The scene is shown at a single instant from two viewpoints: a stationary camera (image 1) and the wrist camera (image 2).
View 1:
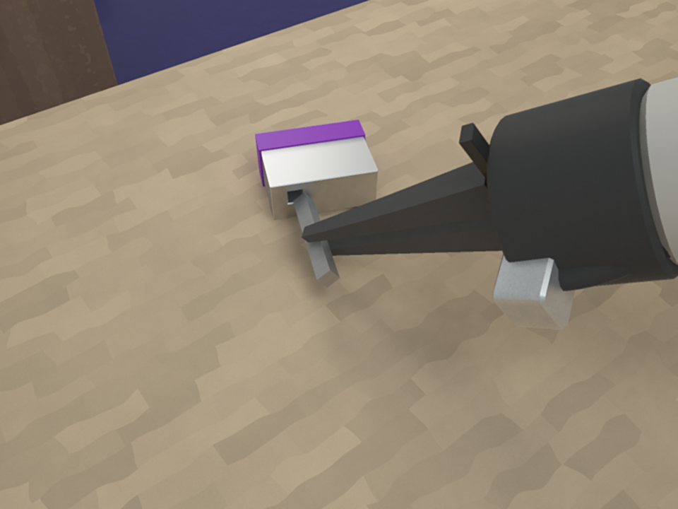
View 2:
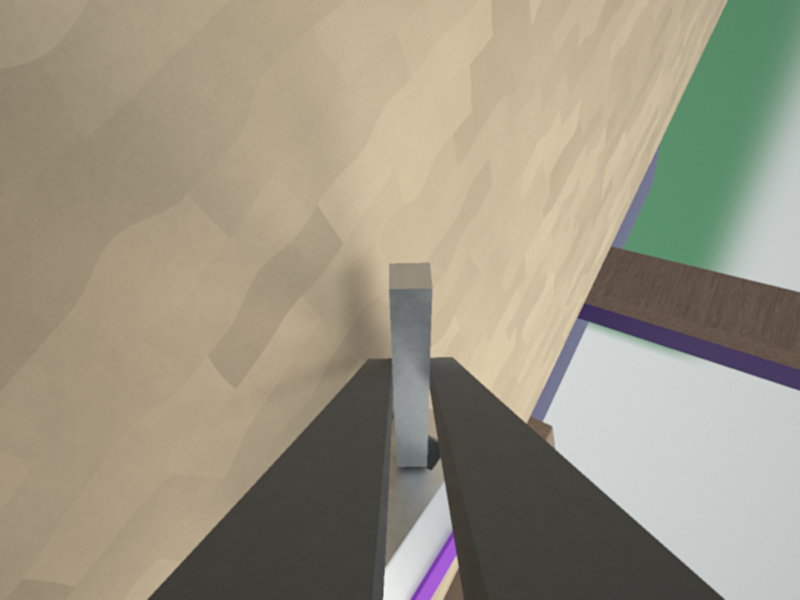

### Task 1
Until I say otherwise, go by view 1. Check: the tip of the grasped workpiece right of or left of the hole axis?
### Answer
Right
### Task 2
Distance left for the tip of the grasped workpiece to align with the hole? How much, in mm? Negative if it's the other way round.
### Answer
3.9
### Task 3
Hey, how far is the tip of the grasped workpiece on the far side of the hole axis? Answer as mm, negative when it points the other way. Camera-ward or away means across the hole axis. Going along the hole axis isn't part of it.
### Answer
3.5
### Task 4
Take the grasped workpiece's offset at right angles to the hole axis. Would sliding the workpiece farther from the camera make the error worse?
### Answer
Yes
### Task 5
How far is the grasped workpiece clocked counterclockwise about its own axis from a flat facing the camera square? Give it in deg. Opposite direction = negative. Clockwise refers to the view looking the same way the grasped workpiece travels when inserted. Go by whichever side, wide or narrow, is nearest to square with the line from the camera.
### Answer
25
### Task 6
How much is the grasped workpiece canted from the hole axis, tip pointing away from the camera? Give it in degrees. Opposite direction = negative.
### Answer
4
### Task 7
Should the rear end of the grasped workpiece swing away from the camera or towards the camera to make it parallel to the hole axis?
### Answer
Away
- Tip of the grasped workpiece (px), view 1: (303, 200)
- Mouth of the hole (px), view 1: (295, 196)
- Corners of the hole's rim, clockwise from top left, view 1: (287, 192), (302, 189), (303, 201), (288, 203)
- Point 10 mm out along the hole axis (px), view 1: (298, 207)
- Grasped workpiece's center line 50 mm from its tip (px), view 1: (320, 252)
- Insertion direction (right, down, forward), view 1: [-0.23, -0.71, 0.67]
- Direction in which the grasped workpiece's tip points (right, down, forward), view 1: [-0.23, -0.66, 0.72]
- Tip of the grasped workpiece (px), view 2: (411, 453)
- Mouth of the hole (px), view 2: (426, 450)
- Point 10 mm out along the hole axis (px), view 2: (425, 431)
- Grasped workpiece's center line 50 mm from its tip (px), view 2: (410, 344)
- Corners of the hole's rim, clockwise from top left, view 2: (422, 433), (447, 446), (431, 469), (405, 454)
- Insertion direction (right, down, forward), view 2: [0.08, 0.79, 0.61]
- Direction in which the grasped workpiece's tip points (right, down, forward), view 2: [0.02, 0.76, 0.65]
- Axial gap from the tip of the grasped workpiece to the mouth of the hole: 1.8 mm
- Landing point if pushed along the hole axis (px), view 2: (411, 456)
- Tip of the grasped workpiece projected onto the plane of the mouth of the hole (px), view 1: (302, 198)
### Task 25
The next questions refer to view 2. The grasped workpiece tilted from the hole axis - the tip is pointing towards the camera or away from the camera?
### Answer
Away
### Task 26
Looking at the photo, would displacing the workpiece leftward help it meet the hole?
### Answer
No
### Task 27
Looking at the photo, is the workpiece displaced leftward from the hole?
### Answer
Yes
